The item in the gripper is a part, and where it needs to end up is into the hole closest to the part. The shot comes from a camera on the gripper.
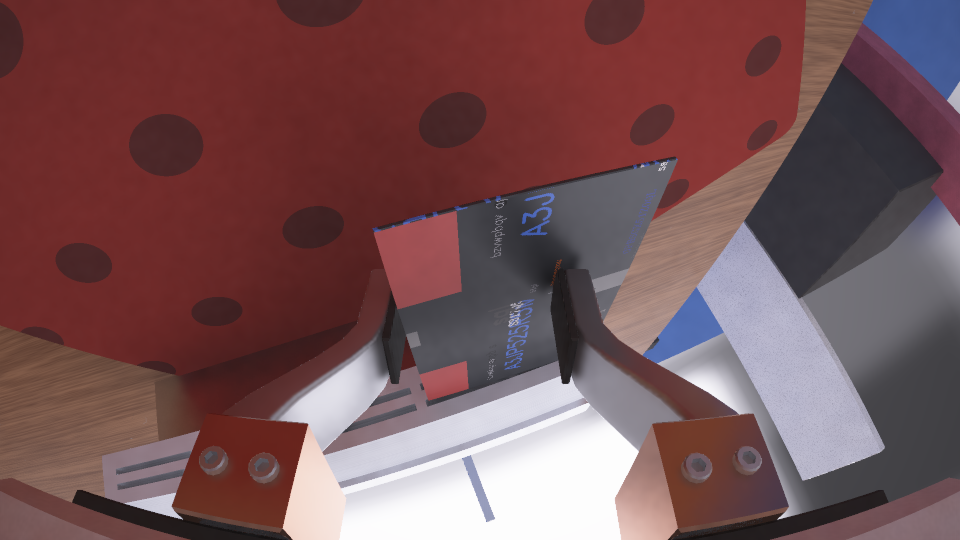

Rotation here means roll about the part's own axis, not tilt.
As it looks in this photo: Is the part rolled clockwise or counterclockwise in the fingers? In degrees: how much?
18.2° counterclockwise
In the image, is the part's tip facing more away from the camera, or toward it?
away
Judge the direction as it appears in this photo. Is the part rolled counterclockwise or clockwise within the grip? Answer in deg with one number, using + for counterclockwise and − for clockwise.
18.2
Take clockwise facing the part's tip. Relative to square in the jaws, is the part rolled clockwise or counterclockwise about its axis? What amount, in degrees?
18.2° clockwise
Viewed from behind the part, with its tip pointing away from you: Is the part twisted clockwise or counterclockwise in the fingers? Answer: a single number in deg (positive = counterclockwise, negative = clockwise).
18.2
